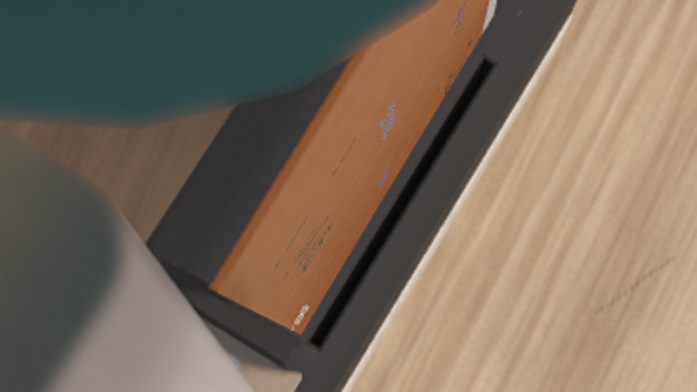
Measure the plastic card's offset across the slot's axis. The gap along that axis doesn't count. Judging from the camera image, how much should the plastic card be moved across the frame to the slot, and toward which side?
1.1 mm toward the right

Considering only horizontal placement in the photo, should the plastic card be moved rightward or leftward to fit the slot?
It should be moved rightward.
